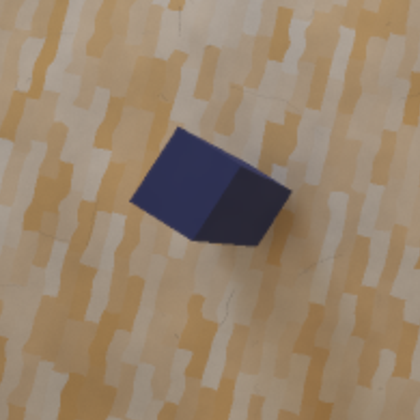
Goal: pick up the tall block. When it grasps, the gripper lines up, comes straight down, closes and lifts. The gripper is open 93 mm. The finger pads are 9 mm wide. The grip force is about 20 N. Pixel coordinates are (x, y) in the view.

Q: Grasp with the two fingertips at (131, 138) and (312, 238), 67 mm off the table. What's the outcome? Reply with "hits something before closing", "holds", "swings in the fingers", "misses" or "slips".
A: holds
